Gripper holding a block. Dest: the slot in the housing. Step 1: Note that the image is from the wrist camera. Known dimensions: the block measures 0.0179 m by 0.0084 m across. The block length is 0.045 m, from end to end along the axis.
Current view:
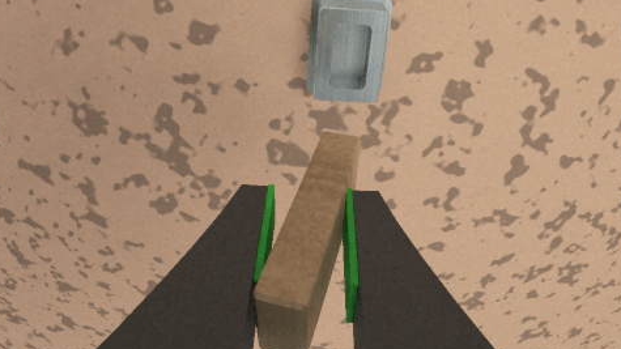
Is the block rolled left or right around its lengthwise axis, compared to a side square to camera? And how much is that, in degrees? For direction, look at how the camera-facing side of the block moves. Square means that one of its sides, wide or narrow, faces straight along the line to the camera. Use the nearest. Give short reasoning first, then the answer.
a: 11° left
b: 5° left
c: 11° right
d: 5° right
Across its leading end, its midline runs from [324, 161] to [354, 167]
Square to the camera, that would run from [325, 159] to [354, 169]
So it's rolled about 11° left
Answer: a
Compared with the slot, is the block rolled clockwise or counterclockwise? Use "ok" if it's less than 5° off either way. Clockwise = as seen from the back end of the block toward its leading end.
ok
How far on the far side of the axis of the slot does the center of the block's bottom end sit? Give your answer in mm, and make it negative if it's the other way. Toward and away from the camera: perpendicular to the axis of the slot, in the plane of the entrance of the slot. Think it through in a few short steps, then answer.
Leading end at [339, 164], slot at [350, 57]
Gap along the axis ≈ 35.4 mm
Pushed straight in, it lands at [333, 89]
Its miss has a component of 29.6 px to the far side
Scale that way ≈ 3.16 px/mm
Offset = 29.6 / 3.16 = 9.4 mm
Answer: 9.4
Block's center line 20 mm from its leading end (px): [317, 227]
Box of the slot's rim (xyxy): [329, 23, 372, 90]
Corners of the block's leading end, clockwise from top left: [326, 132], [357, 137], [352, 194], [323, 188]
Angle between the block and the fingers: 14°
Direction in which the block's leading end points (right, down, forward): [0.21, -0.43, 0.88]
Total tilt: 15°
